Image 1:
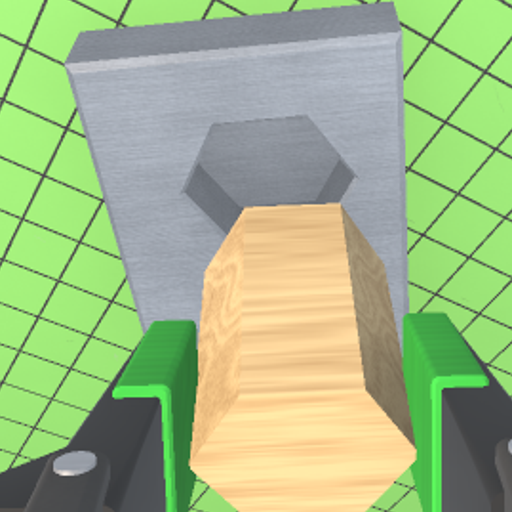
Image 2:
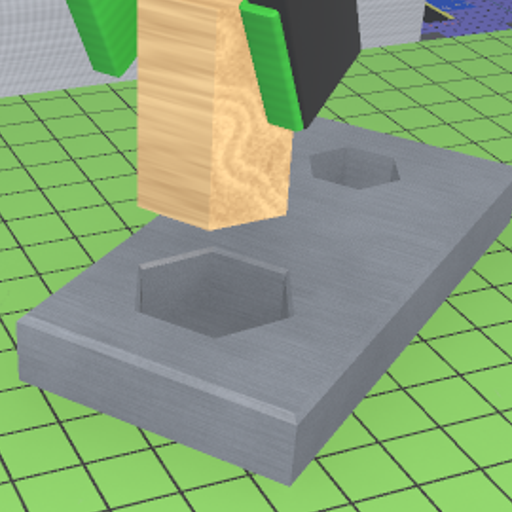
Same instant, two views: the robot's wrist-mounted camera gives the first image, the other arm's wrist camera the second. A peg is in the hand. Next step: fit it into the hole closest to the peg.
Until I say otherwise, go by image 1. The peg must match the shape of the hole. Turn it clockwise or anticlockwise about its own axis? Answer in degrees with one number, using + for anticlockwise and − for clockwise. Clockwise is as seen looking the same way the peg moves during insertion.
4

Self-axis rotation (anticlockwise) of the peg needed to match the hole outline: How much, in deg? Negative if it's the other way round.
4
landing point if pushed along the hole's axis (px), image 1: (293, 208)

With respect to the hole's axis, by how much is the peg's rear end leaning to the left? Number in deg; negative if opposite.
-1
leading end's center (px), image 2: (214, 191)
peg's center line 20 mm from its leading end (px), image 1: (298, 336)
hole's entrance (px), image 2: (214, 289)
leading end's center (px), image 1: (294, 267)

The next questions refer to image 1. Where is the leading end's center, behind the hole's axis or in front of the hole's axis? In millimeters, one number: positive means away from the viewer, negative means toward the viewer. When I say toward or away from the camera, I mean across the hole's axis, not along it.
6.1

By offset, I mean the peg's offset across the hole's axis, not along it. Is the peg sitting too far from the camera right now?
Yes
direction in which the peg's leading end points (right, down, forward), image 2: [-0.01, 0.81, 0.59]
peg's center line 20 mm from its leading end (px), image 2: (217, 108)
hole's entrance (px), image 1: (269, 187)
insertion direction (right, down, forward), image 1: [-0.03, -0.57, 0.82]
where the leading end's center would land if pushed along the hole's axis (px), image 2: (209, 271)

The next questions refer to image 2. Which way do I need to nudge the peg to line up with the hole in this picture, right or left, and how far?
Right, 1.2 mm

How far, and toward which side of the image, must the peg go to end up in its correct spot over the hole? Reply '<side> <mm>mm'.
right 1.2mm
